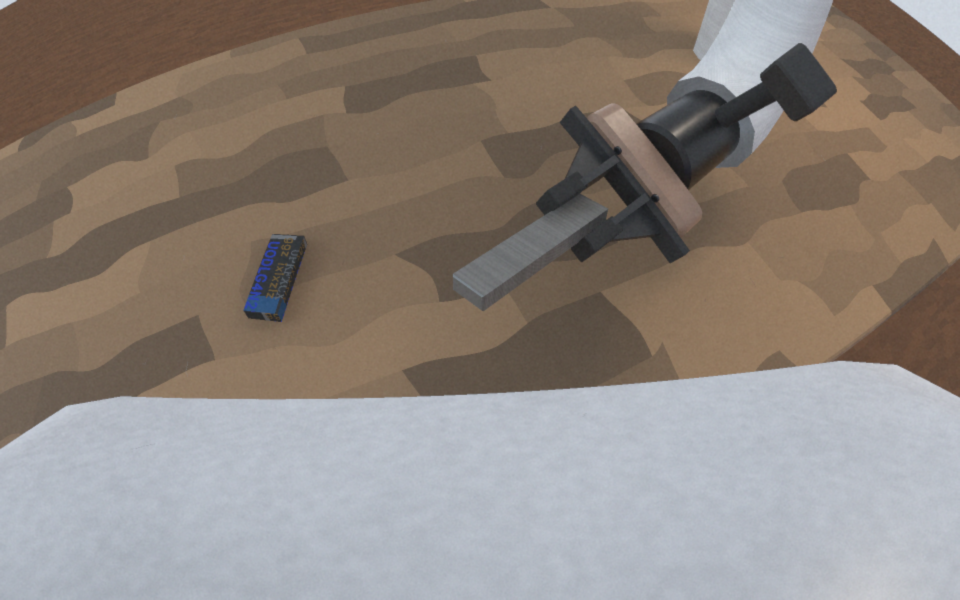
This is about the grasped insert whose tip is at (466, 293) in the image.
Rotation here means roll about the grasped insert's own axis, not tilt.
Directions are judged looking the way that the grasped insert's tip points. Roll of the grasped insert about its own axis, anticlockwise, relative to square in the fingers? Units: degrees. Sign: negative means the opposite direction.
-31

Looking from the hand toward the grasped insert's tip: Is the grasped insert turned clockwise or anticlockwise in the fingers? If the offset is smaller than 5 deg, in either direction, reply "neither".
Clockwise

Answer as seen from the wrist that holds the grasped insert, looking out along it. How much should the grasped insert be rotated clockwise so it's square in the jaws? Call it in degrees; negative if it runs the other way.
-31
